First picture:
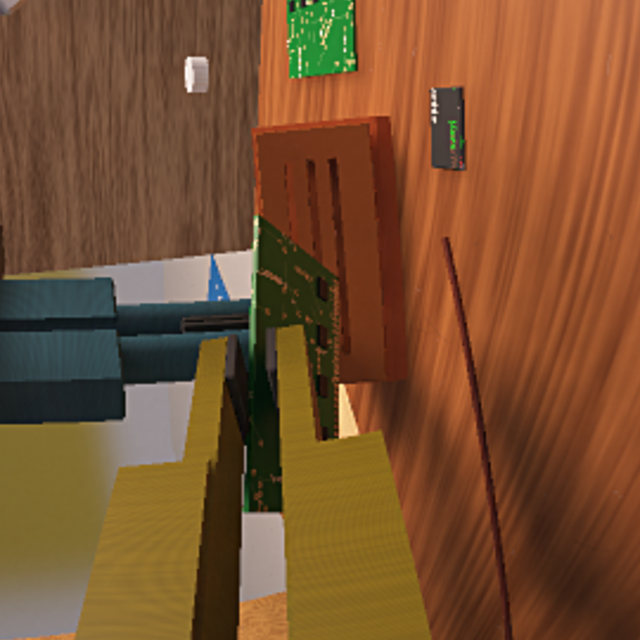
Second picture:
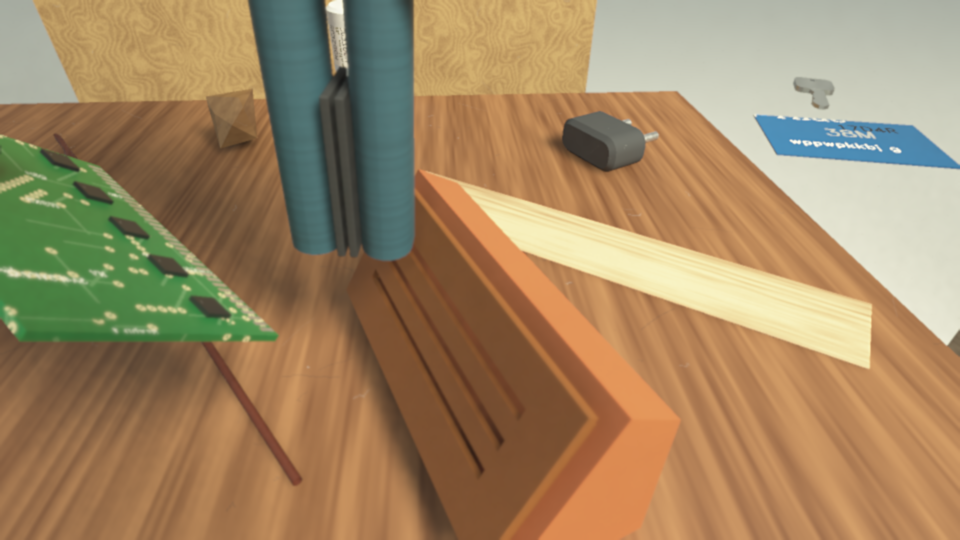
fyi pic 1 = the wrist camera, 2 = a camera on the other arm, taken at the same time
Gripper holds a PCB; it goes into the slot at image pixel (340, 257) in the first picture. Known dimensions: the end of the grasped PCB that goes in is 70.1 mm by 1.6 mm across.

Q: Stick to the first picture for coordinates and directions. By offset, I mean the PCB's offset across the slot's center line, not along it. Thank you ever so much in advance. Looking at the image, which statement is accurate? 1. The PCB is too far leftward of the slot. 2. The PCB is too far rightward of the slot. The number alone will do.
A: 2

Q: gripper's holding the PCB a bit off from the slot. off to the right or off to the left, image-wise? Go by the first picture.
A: to the right

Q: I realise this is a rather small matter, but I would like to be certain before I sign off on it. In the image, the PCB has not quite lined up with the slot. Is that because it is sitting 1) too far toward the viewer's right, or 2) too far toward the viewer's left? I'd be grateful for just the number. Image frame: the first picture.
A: 1

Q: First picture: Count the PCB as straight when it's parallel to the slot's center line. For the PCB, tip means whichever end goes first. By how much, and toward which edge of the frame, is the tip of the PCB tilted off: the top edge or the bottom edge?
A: 26.5° toward the bottom edge

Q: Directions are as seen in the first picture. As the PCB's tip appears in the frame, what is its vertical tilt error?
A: Tip tilted down

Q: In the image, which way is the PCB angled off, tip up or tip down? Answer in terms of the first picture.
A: Tip down

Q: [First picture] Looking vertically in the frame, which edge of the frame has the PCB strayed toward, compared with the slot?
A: The bottom edge

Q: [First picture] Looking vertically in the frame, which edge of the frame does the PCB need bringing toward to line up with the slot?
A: The top edge

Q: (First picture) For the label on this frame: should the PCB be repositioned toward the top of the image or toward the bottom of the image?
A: Top

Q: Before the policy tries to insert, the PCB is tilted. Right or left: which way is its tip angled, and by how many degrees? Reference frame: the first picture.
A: Right, 19.2 degrees

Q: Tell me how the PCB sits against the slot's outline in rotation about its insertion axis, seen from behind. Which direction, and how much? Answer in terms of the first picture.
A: Counterclockwise, 4.5 degrees

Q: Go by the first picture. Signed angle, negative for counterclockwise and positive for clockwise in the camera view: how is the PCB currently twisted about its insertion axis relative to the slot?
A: -4.5°

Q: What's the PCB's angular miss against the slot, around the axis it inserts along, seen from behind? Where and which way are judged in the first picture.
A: 4.5 degrees counterclockwise
